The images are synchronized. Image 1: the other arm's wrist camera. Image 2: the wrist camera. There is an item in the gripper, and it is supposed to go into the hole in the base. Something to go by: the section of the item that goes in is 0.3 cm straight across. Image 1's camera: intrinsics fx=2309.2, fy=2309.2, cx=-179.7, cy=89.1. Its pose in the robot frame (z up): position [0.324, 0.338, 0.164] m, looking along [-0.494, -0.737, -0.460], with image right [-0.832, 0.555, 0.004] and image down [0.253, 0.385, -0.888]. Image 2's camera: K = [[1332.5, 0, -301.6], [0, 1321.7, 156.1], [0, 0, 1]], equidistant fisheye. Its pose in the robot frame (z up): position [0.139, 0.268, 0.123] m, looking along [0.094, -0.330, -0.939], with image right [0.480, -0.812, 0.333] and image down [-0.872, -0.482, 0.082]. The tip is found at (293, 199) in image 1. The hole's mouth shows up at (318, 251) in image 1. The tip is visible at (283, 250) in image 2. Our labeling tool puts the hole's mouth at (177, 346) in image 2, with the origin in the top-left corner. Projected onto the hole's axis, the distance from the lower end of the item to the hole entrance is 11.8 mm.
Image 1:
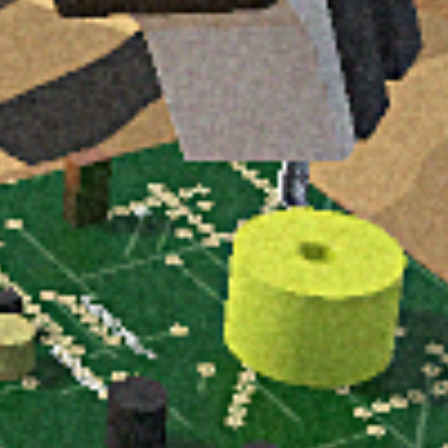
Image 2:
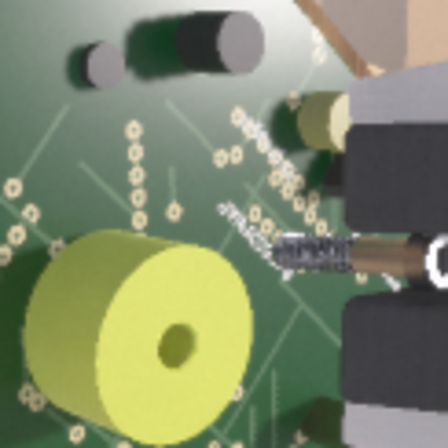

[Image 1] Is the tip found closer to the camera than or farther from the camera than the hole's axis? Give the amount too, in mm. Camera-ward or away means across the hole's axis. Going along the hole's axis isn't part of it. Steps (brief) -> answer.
Image 1: tip at (293, 199), hole at (318, 251)
Image 2: tip at (283, 250), hole at (177, 346)
Let g be the gap along the axis, d the offset away from image 1's camera, and s the offset to the right in image 1
s ≈ -3.3 mm
In image 1 it looks 5.1 mm out along the axis: 0.86 g + 0.51 d = 5.1
In image 2 it looks -10.3 mm across the axis (down is positive): 0.86 d + 0.52 s = -10.3
Solving: g = 11.8 mm, d = -10.0 mm
So: 10.0 mm closer
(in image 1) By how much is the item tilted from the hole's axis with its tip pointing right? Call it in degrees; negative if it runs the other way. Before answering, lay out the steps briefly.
Tip at (293, 199)
10 mm back along its center line: (299, 120)
If it were straight, that would be at (302, 115)
The difference has a component of 2.7 px left
At about 9.92 px/mm, that's 2.7 / 9.92 = 0.3 mm
Its tail end leans asin(0.3 / 10) = 2° that way, so its tip points right
So: 2
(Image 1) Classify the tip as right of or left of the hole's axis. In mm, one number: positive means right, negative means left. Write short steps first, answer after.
Tip at (293, 199), hole at (318, 251)
Gap along the axis ≈ 11.8 mm
Pushed straight in, it lands at (282, 295)
Its miss has a component of 31.0 px left
Scale that way ≈ 9.37 px/mm
Offset = 31.0 / 9.37 = 3.3 mm
So: -3.3
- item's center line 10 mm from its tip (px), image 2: (370, 255)
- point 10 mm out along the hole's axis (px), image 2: (250, 369)
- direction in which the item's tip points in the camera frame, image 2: [-0.34, 0.02, 0.94]
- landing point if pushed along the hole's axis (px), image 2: (193, 232)
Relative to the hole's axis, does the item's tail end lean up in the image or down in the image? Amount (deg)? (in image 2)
5° up
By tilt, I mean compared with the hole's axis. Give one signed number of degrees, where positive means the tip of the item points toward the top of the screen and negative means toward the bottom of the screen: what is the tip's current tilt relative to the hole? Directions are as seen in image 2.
-5
